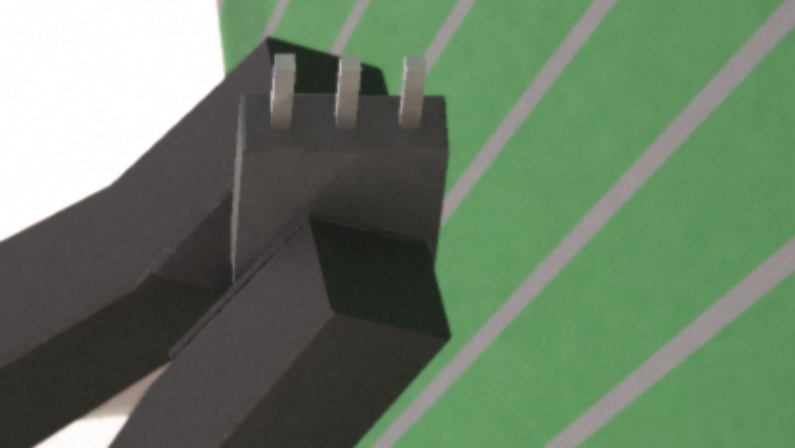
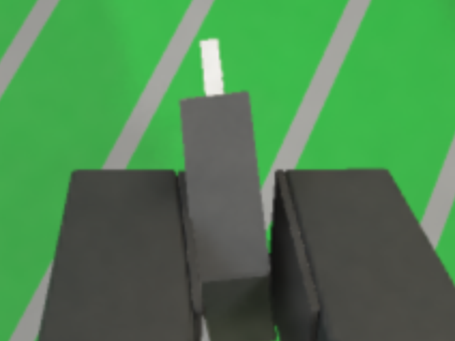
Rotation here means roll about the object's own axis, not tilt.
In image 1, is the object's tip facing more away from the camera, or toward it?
toward
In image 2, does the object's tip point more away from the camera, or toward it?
away
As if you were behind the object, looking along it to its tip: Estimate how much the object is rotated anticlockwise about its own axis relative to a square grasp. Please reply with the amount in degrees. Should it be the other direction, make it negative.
+9
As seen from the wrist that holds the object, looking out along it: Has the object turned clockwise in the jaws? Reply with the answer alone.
no
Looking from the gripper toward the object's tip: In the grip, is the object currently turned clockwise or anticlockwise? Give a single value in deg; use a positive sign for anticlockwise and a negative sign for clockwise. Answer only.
+9
